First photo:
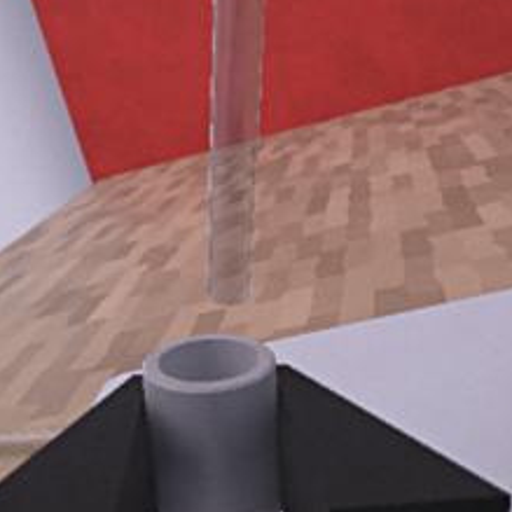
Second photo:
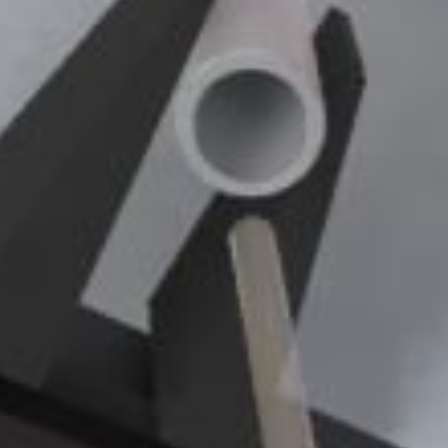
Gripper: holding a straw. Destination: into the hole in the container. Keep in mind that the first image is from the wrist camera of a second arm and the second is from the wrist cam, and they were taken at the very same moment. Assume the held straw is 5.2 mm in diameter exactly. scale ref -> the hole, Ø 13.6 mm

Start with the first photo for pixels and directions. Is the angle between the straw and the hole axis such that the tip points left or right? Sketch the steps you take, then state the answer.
Tip at (228, 296)
30 mm back along its center line: (238, 32)
If it were straight, that would be at (212, 32)
The difference has a component of 25.6 px right
At about 9.49 px/mm, that's 25.6 / 9.49 = 2.7 mm
Its tail end leans asin(2.7 / 30) = 5° that way, so its tip points left
=> Left
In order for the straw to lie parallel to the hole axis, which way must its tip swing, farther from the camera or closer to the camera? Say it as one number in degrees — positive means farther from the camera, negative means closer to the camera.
-3
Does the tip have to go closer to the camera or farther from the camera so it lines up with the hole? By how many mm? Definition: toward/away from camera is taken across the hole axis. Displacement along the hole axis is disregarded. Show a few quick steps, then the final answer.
The first photo: tip at (228, 296), hole at (208, 359)
The second photo: tip at (252, 237), hole at (251, 127)
Let g be the gap along the axis, d the offset away from the first photo's camera, and s the offset to the right in the first photo
s ≈ 3.0 mm
In the first photo it looks 7.2 mm out along the axis: 0.91 g + 0.42 d - 0.01 s = 7.2
In the second photo it looks 11.3 mm out along the axis: 0.49 g - 0.7 d + 0.52 s = 11.3
Solving: g = 10.9 mm, d = -6.3 mm
=> Farther, 6.3 mm
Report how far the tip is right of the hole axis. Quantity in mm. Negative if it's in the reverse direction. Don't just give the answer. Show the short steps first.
Tip at (228, 296), hole at (208, 359)
Gap along the axis ≈ 10.9 mm
Pushed straight in, it lands at (233, 378)
Its miss has a component of 23.6 px right
Scale that way ≈ 7.8 px/mm
Offset = 23.6 / 7.8 = 3.0 mm
=> 3.0
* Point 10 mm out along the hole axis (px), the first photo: (203, 287)
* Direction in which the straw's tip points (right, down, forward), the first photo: [-0.03, 0.92, 0.40]
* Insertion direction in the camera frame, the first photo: [0.06, 0.93, 0.36]
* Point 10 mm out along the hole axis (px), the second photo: (256, 176)
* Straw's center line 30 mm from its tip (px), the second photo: (285, 425)
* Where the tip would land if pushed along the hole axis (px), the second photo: (246, 184)
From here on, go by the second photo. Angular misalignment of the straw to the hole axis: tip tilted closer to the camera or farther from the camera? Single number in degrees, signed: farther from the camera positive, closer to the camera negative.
-5
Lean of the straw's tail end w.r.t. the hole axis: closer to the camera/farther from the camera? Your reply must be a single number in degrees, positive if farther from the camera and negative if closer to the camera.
5
